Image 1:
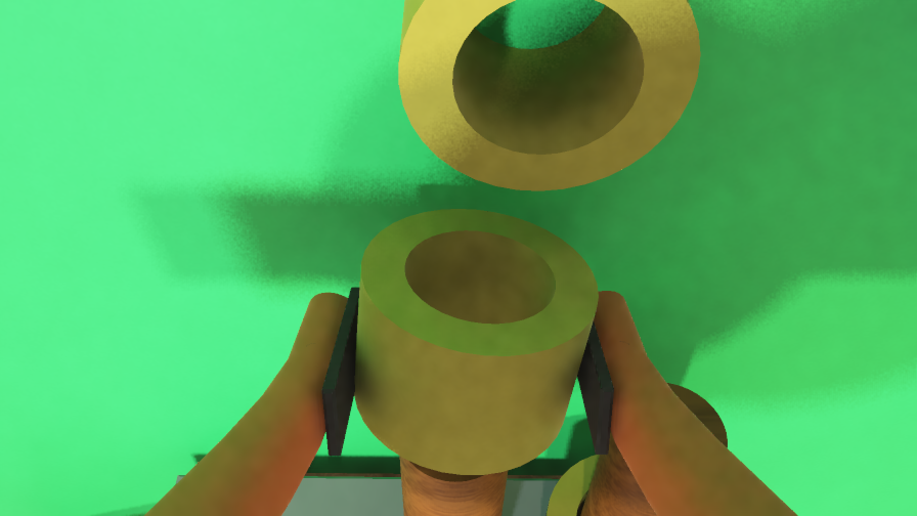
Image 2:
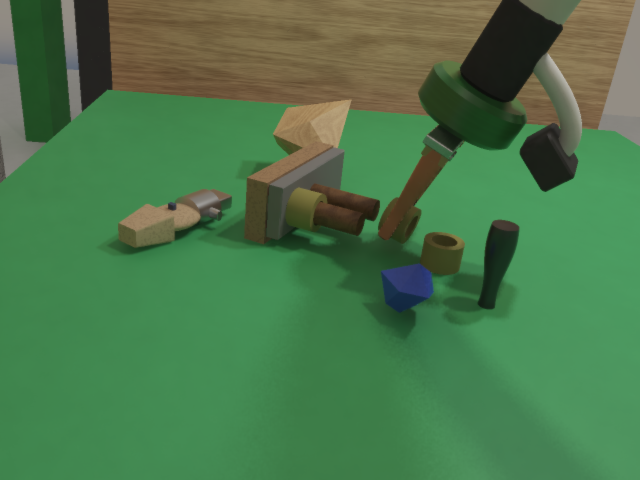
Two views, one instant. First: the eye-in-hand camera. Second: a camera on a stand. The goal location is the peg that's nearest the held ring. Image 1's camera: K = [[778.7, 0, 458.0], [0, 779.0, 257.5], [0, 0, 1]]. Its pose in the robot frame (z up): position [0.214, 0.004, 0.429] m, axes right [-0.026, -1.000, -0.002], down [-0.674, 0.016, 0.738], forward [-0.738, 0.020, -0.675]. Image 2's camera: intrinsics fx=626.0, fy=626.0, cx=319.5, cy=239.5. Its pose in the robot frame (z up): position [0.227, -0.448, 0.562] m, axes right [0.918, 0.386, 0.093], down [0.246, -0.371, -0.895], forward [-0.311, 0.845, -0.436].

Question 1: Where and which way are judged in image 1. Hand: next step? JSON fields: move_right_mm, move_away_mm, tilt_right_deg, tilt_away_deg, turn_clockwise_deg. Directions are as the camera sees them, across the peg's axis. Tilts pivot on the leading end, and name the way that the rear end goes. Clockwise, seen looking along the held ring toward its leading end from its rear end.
{"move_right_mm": -0.5, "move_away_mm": -0.1, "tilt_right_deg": -5, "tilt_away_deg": -12, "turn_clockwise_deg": 0}
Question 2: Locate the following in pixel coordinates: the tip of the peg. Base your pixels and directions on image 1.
(455, 428)
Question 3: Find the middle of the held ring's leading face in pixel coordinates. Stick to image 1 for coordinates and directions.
(460, 390)
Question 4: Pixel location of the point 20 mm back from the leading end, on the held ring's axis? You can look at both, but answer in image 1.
(478, 283)
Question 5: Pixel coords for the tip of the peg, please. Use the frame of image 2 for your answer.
(376, 210)
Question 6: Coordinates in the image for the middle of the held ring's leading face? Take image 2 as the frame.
(388, 214)
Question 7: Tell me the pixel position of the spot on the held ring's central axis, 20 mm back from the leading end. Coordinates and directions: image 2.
(409, 225)
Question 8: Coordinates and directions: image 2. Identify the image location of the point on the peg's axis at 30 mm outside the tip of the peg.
(411, 220)
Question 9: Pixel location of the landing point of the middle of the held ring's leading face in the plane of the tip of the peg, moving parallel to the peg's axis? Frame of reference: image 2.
(375, 211)
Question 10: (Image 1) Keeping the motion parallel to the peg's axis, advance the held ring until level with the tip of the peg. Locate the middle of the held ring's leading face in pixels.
(458, 427)
